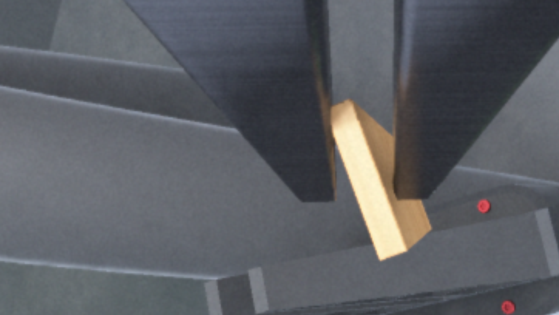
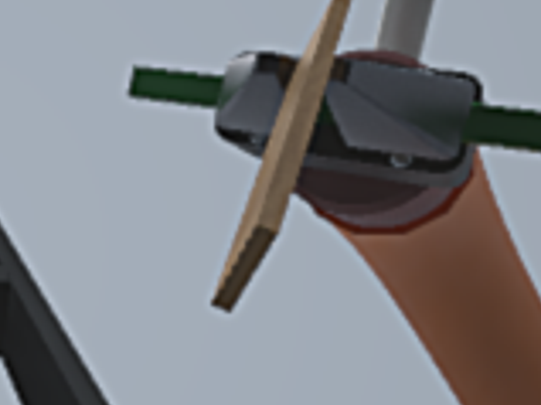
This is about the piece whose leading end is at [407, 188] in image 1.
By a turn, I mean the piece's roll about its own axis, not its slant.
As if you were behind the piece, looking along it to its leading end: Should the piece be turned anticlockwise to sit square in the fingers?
no

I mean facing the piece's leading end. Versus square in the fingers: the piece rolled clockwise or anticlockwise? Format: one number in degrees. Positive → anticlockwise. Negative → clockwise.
-19

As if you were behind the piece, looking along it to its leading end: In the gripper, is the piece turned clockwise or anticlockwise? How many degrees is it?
19° anticlockwise

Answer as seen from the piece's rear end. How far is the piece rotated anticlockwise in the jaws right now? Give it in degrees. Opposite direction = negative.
19
